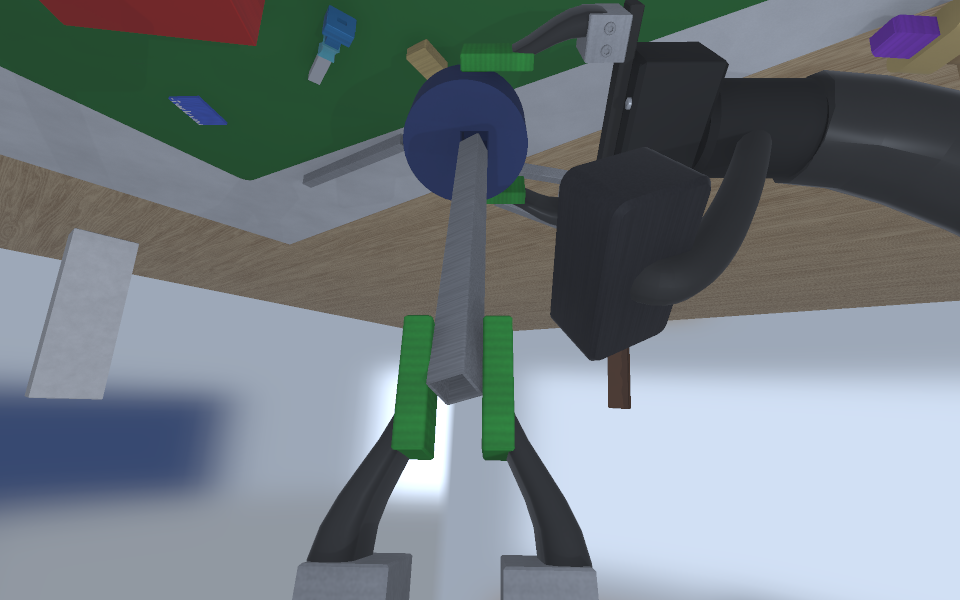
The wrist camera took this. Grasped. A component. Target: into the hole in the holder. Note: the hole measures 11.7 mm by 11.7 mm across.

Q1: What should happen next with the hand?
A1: Twist the component 26° clockwise, as seen from its back end. Then guide it straight in.

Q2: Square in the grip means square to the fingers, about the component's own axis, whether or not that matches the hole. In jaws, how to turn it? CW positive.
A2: +26°

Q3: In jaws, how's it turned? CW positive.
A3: -26°
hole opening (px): (474,145)
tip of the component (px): (473,147)
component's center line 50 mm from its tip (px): (469,201)
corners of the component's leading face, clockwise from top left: (458,142), (478,132), (488,151), (469,161)
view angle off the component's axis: 23°
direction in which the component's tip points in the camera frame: [0.02, -0.68, 0.73]
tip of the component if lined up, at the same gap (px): (474,147)
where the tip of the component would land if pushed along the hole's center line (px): (473,144)
